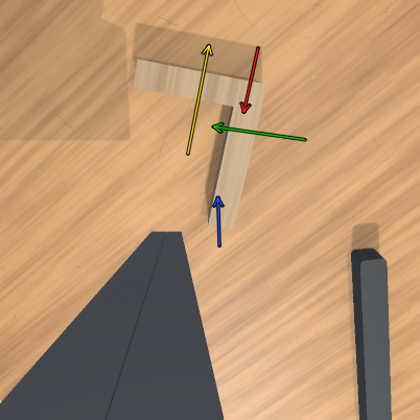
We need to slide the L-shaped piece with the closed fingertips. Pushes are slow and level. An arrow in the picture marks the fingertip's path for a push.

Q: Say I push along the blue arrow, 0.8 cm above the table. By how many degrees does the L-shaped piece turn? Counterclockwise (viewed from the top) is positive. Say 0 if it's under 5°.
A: 0
